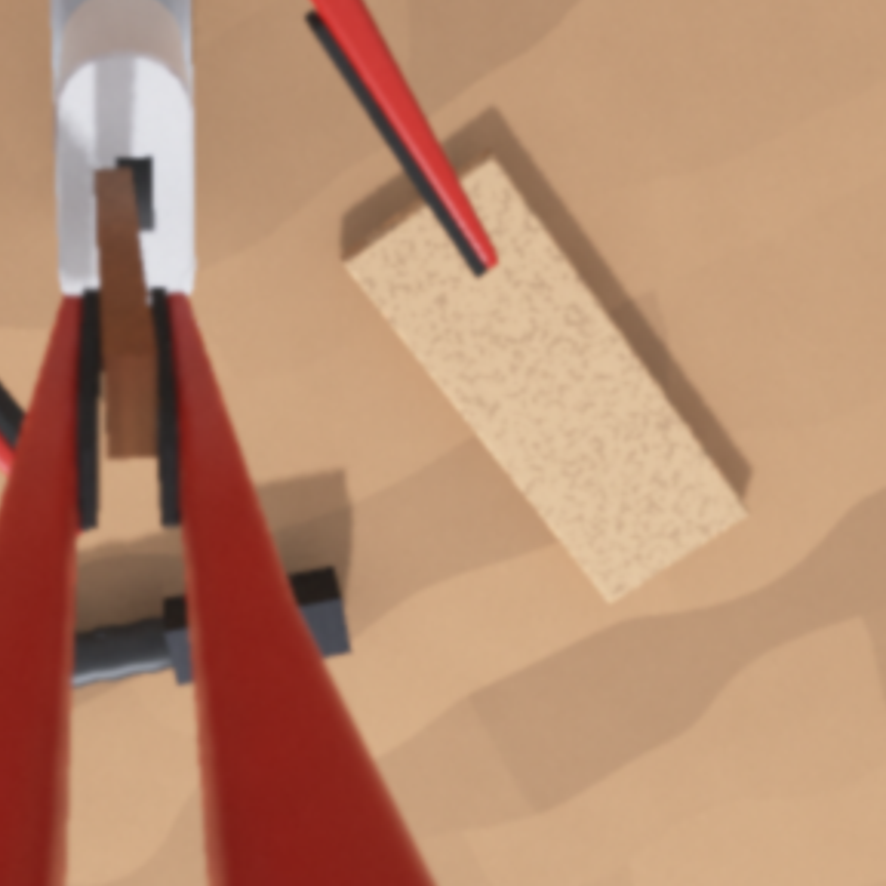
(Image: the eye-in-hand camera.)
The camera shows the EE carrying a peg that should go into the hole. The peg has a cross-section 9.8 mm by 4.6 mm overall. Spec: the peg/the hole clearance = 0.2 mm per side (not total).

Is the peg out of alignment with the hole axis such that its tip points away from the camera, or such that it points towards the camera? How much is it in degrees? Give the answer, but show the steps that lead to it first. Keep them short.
Tip at [113, 206]
50 mm back along its center line: [125, 345]
If it were straight, that would be at [113, 370]
The difference has a component of 24.1 px towards the camera
At about 9.52 px/mm, that's 24.1 / 9.52 = 2.5 mm
Its rear end leans asin(2.5 / 50) = 3° that way, so its tip points away from the camera
Answer: 3° away
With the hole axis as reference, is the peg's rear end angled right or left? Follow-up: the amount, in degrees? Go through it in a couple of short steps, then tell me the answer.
Tip at [113, 206]
50 mm back along its center line: [125, 345]
If it were straight, that would be at [113, 370]
The difference has a component of 12.6 px right
At about 10.4 px/mm, that's 12.6 / 10.4 = 1.2 mm
Its rear end leans asin(1.2 / 50) = 1° that way, so its tip points left
Answer: 1° right
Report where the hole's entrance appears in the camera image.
[134, 194]
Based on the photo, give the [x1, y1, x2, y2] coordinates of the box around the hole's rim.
[114, 155, 154, 233]
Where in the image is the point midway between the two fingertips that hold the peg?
[125, 322]
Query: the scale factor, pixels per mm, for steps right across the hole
7.9
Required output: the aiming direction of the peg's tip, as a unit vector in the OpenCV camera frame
[-0.07, -0.35, 0.93]
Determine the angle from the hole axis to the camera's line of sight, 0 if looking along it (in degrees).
18
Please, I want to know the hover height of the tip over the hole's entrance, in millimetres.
4.0
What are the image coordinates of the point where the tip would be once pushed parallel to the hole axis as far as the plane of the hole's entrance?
[113, 196]
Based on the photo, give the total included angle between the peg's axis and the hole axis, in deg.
3
